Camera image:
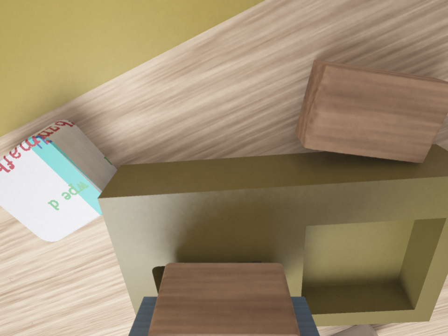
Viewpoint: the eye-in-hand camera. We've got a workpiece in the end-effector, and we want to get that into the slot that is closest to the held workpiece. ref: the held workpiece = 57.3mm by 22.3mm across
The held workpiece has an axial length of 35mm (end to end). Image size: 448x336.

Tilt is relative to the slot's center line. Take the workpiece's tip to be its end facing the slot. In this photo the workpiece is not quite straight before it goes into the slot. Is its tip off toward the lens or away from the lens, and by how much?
Away from the lens, 1.8°

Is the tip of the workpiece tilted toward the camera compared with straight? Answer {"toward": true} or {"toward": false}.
{"toward": false}

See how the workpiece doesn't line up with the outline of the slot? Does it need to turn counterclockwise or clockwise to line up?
counterclockwise

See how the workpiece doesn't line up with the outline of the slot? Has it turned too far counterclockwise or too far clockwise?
clockwise

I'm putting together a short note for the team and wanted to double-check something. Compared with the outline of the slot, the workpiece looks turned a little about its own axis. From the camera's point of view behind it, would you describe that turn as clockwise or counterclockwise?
Clockwise

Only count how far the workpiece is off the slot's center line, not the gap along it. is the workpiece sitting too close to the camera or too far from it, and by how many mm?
too close to the camera, 7.4 mm

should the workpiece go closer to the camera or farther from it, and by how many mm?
farther from the camera, 7.4 mm

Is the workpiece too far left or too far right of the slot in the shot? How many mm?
Right, 7.4 mm
